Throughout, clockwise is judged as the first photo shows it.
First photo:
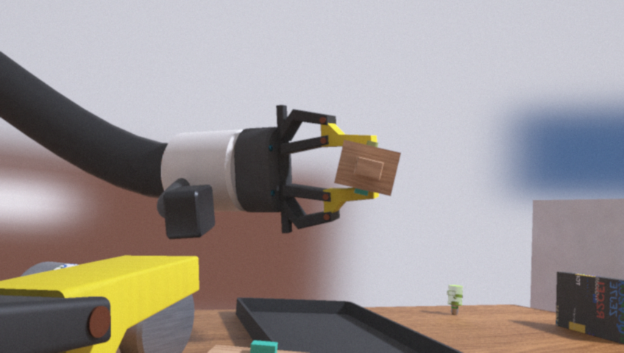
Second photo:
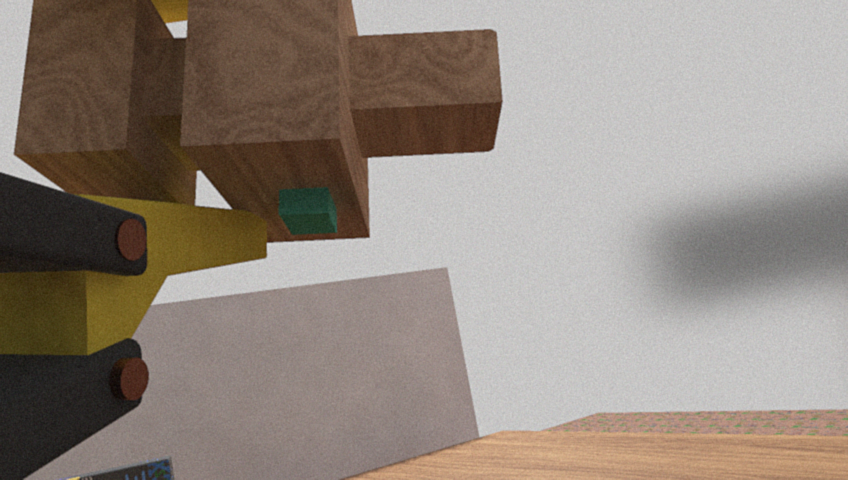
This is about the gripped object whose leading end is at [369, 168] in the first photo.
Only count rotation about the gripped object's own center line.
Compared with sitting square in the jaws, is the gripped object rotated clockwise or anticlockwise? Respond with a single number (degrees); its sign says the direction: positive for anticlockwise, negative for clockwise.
-15
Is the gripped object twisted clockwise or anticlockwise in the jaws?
clockwise
